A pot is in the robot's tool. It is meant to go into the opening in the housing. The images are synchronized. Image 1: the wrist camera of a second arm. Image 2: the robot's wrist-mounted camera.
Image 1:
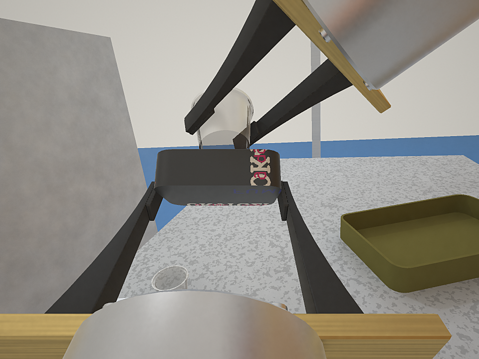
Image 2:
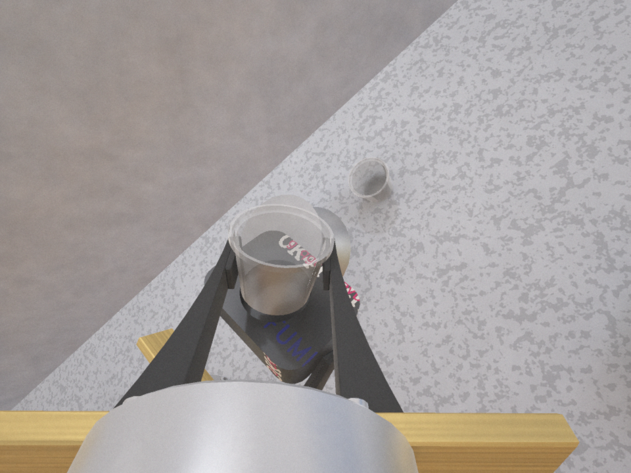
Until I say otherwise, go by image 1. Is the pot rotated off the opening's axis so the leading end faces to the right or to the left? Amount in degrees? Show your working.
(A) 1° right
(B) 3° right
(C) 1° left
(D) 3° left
Leading end at (224, 147)
20 mm back along its center line: (222, 118)
If it were straight, that would be at (225, 112)
The difference has a component of 2.3 px to the left
At about 1.9 px/mm, that's 2.3 / 1.9 = 1.2 mm
Its rear end leans asin(1.2 / 20) = 3° that way, so its leading end points to the right
=> B
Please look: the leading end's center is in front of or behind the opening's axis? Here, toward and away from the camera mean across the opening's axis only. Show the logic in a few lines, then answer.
Image 1: leading end at (224, 147), opening at (217, 165)
Image 2: leading end at (275, 288), opening at (275, 289)
Let g be the gap along the axis, d the offset away from image 1's camera, and s the offset to the right in image 1
s ≈ 3.6 mm
In image 1 it looks 8.7 mm out along the axis: 0.94 g - 0.34 d + 0.01 s = 8.7
In image 2 it looks 0.0 mm across the axis (right is positive): 0.77 d + 0.64 s = 0.0
Solving: g = 8.1 mm, d = -3.0 mm
=> In front
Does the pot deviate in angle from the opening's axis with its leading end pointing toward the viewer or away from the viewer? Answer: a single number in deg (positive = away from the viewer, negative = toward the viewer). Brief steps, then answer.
Leading end at (224, 147)
20 mm back along its center line: (222, 118)
If it were straight, that would be at (225, 112)
The difference has a component of 5.4 px away from the viewer
At about 1.0 px/mm, that's 5.4 / 1.0 = 5.4 mm
Its rear end leans asin(5.4 / 20) = 16° that way, so its leading end points toward the viewer
=> -16
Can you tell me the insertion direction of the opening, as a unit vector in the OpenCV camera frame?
[0.00, 0.96, -0.29]
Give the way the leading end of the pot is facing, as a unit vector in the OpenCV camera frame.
[0.08, 0.84, -0.54]
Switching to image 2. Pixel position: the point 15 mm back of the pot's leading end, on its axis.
(279, 257)
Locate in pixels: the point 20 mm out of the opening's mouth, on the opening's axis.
(272, 259)
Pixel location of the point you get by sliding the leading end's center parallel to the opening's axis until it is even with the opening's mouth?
(277, 299)
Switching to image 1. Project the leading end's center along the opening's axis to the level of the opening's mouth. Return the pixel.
(224, 163)
